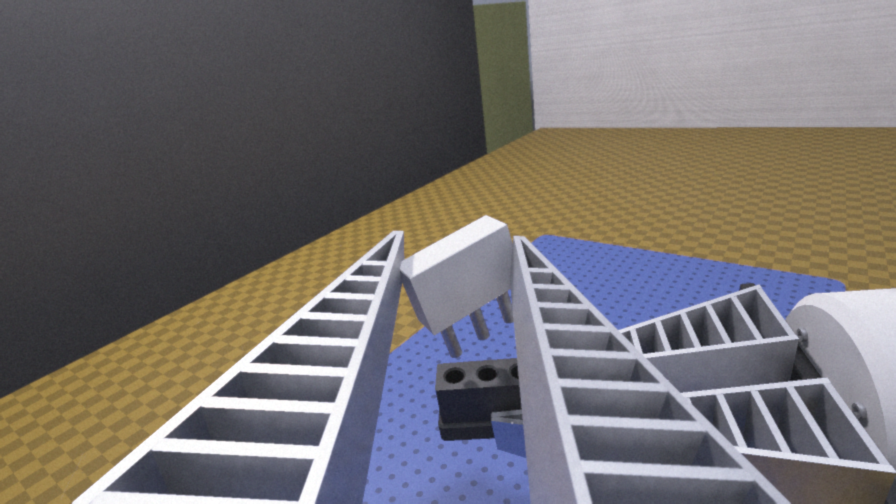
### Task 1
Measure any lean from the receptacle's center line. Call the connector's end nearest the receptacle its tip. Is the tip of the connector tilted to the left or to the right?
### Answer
The tip is tilted to the right.

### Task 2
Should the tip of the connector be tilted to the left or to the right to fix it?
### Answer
The tip should be tilted to the left.

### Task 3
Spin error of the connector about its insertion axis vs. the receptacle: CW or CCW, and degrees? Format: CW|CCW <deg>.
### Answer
CCW 31

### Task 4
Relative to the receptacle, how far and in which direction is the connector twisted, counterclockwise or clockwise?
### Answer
It's twisted 31° counterclockwise.

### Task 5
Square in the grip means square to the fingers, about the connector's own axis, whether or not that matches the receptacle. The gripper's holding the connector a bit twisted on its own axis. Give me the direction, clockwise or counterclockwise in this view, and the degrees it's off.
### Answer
Counterclockwise, 31°

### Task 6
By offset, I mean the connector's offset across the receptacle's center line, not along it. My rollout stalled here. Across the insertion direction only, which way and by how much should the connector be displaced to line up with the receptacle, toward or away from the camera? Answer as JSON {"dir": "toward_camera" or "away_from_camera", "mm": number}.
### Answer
{"dir": "toward_camera", "mm": 6.9}

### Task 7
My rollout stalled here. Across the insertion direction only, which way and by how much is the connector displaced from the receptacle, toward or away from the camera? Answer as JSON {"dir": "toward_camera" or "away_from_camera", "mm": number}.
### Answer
{"dir": "away_from_camera", "mm": 6.9}

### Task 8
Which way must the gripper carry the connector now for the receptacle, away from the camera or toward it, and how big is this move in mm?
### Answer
Toward the camera, 6.9 mm.
